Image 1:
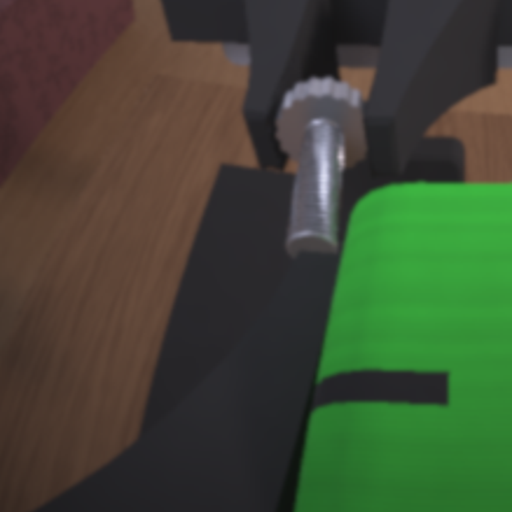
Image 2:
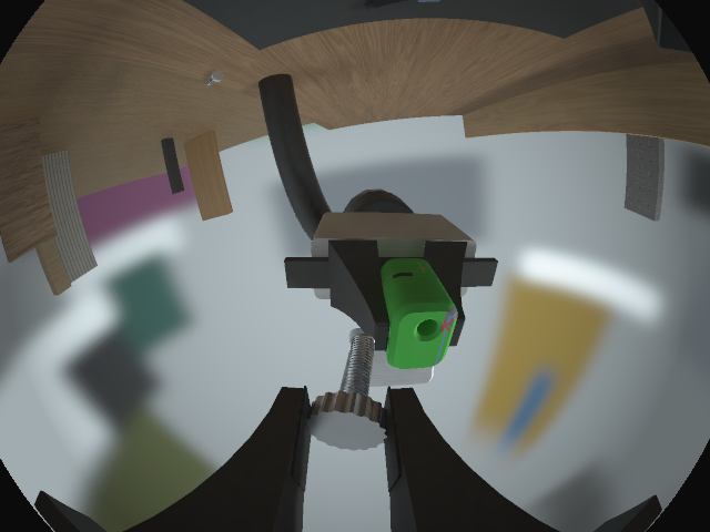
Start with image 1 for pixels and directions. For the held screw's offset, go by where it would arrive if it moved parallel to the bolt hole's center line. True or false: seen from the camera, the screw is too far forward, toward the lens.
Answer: False
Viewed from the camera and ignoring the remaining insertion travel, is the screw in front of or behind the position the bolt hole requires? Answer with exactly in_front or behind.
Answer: behind
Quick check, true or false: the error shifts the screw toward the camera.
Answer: False
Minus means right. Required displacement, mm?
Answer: -23.7 mm
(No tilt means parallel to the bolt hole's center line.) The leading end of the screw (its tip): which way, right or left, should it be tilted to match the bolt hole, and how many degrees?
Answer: Left, 8°
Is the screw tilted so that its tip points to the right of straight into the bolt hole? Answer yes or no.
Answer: yes
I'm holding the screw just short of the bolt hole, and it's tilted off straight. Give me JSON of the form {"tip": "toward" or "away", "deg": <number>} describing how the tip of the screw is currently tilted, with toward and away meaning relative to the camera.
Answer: {"tip": "toward", "deg": 5}
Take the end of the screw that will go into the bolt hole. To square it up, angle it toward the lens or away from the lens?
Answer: Away from the lens
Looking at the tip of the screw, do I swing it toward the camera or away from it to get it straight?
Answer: Away
